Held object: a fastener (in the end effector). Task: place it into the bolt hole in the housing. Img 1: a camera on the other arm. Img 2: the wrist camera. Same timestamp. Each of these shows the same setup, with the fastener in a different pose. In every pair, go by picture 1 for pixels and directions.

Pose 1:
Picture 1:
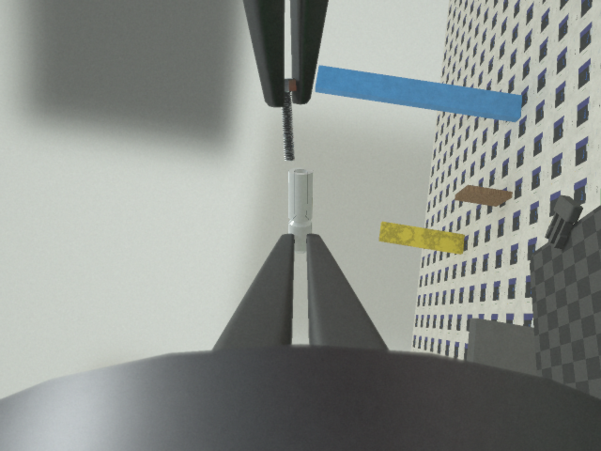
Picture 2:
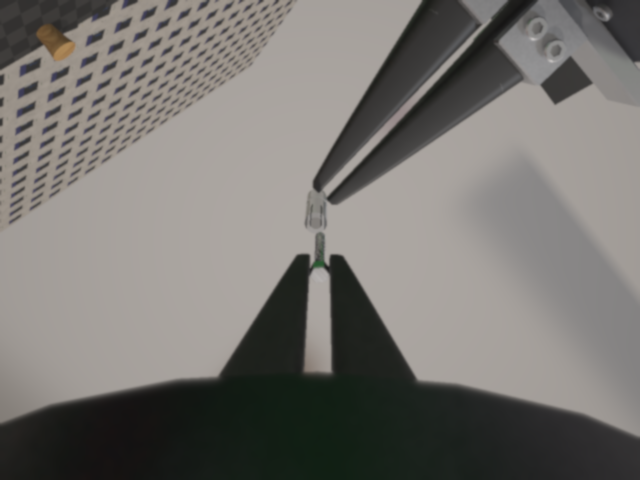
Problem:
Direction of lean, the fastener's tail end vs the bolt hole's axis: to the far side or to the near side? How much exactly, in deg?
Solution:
Far side, 3.3 deg

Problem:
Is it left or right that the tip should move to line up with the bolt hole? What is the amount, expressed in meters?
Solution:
Right, 0.003 m
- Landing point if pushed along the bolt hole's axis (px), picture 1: (289, 169)

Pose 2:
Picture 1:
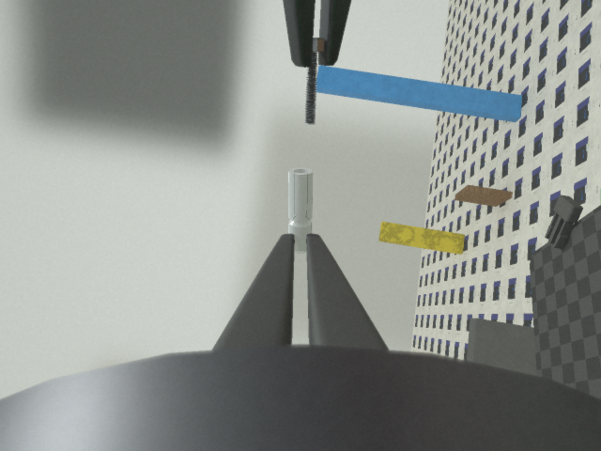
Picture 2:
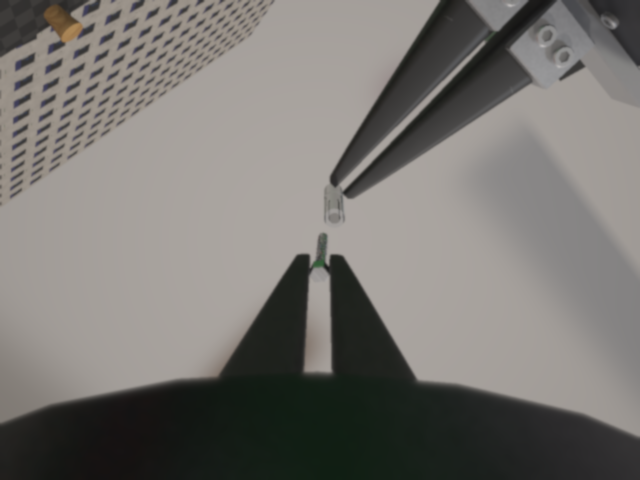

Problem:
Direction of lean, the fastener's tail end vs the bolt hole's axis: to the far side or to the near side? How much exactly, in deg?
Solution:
Far side, 1.8 deg

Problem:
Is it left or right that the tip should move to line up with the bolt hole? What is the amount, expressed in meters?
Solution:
Left, 0.002 m
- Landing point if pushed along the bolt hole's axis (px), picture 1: (309, 168)
